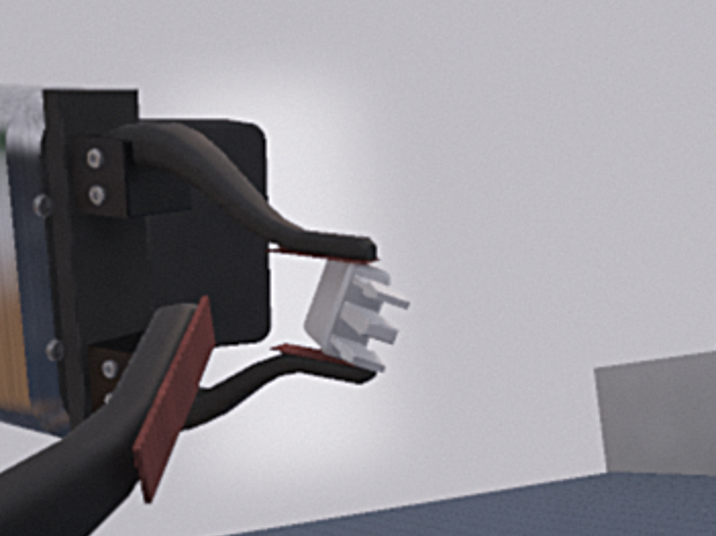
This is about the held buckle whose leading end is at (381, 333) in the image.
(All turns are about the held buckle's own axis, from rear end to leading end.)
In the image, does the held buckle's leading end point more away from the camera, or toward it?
toward
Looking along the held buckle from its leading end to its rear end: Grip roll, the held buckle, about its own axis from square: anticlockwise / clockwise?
clockwise
